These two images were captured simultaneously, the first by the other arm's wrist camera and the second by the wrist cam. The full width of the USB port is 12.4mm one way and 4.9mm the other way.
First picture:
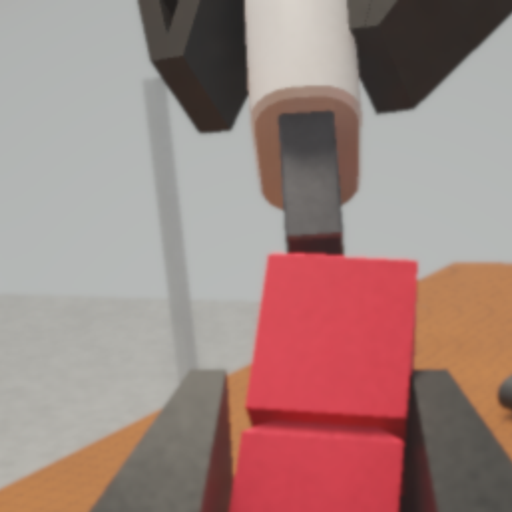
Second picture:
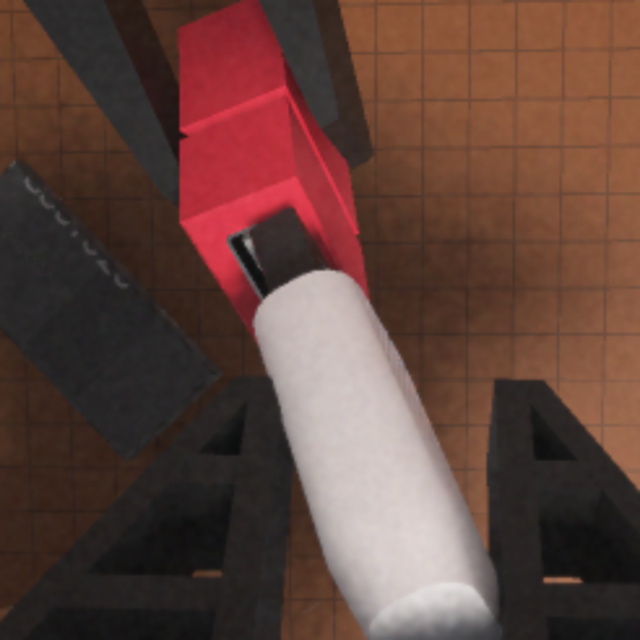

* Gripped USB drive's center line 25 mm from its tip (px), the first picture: (300, 41)

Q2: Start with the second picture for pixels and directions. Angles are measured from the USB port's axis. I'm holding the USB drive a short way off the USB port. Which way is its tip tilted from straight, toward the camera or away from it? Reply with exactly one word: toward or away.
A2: away

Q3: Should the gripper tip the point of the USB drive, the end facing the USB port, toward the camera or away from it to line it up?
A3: Toward the camera
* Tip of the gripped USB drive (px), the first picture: (316, 279)
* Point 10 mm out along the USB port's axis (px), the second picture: (288, 352)
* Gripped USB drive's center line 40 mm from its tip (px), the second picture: (426, 597)

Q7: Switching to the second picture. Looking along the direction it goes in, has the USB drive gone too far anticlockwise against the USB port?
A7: Yes
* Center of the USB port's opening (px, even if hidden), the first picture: (348, 319)
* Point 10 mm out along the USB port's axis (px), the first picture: (359, 218)
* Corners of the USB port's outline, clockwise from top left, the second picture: (228, 238), (278, 219), (332, 316), (285, 333)

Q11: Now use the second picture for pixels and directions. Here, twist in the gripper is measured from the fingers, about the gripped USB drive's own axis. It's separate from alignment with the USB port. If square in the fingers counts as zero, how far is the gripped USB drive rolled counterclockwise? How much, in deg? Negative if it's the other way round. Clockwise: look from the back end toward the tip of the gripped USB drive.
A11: 24
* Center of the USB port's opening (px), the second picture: (282, 279)
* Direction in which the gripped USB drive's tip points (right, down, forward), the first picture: [0.06, 0.93, -0.35]
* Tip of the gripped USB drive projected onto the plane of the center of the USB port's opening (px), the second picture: (298, 251)
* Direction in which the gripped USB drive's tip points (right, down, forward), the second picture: [-0.26, -0.69, 0.68]

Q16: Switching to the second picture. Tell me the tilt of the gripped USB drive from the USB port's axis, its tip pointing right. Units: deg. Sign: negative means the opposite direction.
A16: -9

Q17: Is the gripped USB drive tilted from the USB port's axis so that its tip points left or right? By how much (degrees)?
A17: Left, 9°
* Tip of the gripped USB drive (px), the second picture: (300, 266)
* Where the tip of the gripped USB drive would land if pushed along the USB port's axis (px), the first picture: (313, 302)

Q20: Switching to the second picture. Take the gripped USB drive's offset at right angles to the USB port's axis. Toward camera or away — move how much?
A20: 3.0 mm away from the camera.
